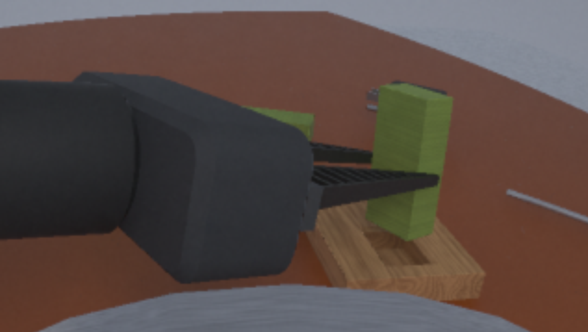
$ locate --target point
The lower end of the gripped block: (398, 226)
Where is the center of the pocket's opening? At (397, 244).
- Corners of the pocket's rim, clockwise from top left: (363, 228), (406, 227), (433, 261), (387, 264)
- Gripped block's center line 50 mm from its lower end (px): (413, 118)
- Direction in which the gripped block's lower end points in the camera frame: [-0.03, 0.87, 0.48]
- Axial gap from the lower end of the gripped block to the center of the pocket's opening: 9.3 mm
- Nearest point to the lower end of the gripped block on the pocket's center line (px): (401, 226)
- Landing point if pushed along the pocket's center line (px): (395, 244)
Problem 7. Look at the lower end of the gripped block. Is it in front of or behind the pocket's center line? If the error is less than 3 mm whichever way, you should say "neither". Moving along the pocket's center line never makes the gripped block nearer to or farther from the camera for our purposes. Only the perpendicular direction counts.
neither
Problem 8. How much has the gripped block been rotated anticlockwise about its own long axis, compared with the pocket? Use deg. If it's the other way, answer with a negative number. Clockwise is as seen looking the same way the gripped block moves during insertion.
23
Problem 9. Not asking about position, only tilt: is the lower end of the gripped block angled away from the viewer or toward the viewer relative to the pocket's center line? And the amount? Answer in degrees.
Toward, 3 deg
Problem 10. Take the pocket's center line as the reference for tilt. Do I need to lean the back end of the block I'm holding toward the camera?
Yes.
